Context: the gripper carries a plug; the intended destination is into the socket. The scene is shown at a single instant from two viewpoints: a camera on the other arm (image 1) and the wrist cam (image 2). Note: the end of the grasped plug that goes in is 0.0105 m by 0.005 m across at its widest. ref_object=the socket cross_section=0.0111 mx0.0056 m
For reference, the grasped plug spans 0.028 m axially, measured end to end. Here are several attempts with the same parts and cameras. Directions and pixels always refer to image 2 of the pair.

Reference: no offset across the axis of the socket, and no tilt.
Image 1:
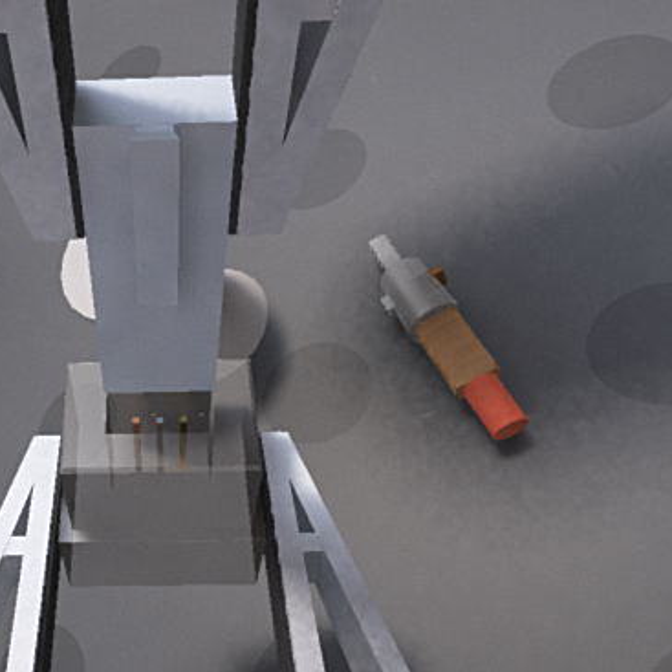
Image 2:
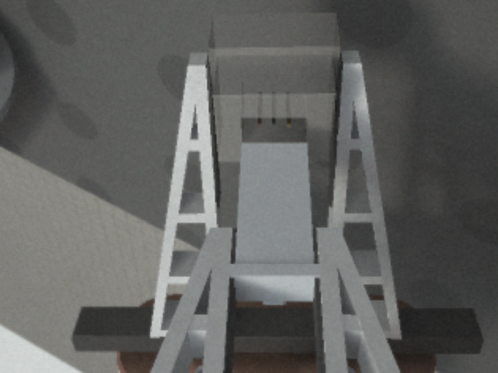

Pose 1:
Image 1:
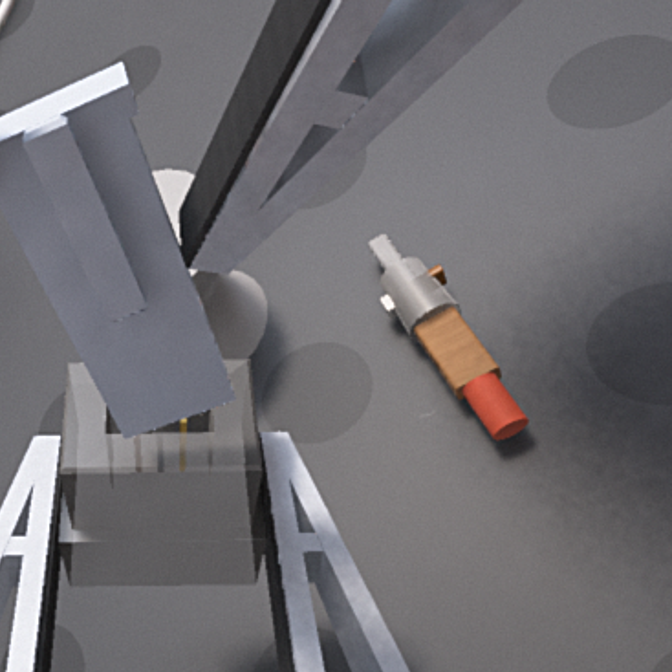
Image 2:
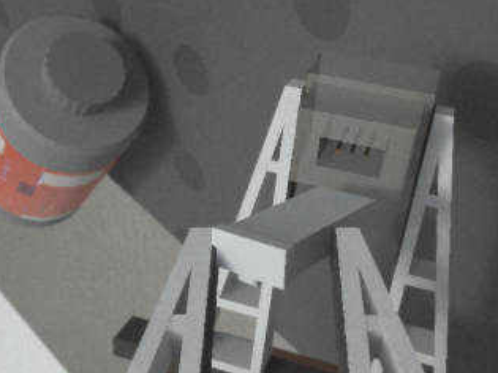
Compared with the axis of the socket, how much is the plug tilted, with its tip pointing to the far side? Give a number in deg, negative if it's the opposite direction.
+9
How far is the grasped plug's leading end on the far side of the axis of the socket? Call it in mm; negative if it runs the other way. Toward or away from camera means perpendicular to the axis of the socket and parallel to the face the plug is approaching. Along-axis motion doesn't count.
+4.7
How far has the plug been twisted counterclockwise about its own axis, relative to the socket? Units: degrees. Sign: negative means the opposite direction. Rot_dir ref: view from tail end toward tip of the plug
+8
